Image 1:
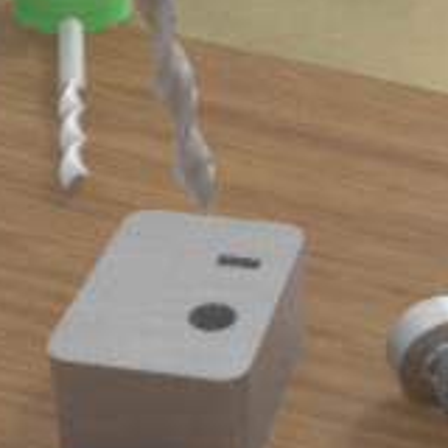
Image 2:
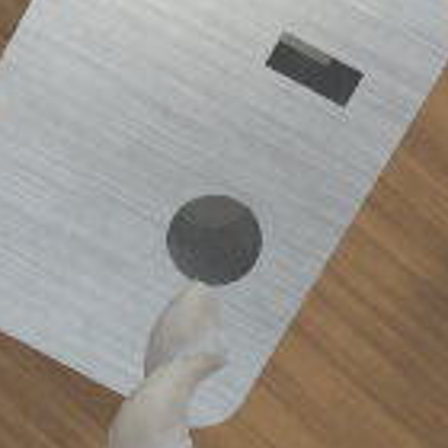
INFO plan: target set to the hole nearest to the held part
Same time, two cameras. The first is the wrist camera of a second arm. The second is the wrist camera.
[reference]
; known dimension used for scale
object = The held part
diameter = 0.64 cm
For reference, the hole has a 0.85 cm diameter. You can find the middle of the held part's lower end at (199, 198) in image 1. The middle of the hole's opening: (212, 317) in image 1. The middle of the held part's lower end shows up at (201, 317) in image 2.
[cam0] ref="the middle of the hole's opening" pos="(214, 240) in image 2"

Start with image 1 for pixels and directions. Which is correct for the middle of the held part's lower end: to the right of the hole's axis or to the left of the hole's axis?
left

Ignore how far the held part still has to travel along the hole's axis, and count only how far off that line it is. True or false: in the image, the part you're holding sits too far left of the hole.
True

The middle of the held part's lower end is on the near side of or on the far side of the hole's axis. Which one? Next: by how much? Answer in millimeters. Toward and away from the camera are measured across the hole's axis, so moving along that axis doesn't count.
near side, 0.3 mm

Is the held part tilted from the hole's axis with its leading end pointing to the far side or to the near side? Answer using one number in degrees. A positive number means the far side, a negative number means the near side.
10

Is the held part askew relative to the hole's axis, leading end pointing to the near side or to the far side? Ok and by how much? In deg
far side, 10°

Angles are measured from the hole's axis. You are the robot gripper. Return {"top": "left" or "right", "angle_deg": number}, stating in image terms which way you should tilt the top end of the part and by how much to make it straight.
{"top": "right", "angle_deg": 8}
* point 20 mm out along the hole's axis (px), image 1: (207, 216)
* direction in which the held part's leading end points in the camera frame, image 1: [0.10, 0.73, 0.67]
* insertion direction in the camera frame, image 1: [-0.02, 0.85, 0.53]
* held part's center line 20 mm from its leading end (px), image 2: (157, 434)
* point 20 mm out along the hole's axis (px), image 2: (218, 304)
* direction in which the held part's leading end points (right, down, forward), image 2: [0.26, -0.37, 0.89]
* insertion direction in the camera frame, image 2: [0.10, -0.25, 0.96]
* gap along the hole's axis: 23.6 mm
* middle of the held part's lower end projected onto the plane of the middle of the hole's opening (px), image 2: (199, 240)
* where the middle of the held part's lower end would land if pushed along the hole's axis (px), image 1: (204, 318)
